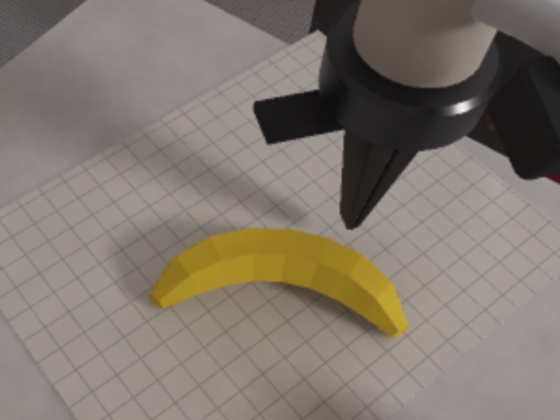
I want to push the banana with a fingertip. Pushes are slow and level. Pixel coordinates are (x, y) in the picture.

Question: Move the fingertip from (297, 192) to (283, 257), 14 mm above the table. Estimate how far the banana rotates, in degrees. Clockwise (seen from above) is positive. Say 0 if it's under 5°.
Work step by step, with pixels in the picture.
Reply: In the picture, it goes mostly down.
The center of mass is at (281, 268).
The push's line passes through the center of mass.
Pushing down, through the center of mass, slides it with almost no turn.
Answer: 0
